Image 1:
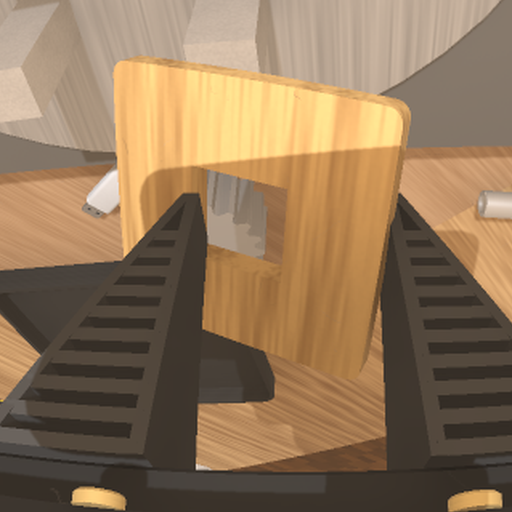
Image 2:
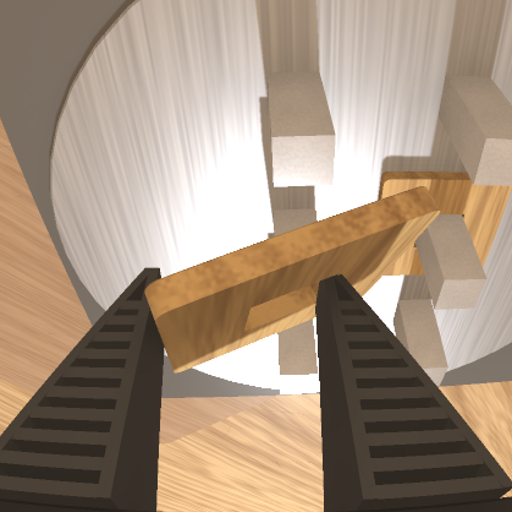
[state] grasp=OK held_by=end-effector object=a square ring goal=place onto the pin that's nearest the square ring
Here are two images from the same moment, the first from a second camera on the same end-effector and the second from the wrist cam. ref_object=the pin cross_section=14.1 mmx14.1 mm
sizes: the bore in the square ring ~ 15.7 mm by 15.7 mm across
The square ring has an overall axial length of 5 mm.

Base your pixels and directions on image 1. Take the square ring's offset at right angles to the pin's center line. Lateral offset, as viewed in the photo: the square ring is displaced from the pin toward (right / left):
Right
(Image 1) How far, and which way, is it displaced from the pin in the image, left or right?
7.5 mm right
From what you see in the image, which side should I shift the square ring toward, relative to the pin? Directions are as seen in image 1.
The left
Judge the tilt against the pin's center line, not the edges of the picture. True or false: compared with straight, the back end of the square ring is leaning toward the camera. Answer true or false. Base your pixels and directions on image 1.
true
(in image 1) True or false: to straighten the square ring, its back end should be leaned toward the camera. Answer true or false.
false
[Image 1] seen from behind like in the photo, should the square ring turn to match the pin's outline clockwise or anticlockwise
anticlockwise
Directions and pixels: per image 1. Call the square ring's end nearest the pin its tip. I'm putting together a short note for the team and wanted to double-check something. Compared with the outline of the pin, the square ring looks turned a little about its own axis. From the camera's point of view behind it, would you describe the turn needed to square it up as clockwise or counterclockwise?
Counterclockwise
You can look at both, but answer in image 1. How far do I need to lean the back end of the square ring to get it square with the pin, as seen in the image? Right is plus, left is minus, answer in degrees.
27°
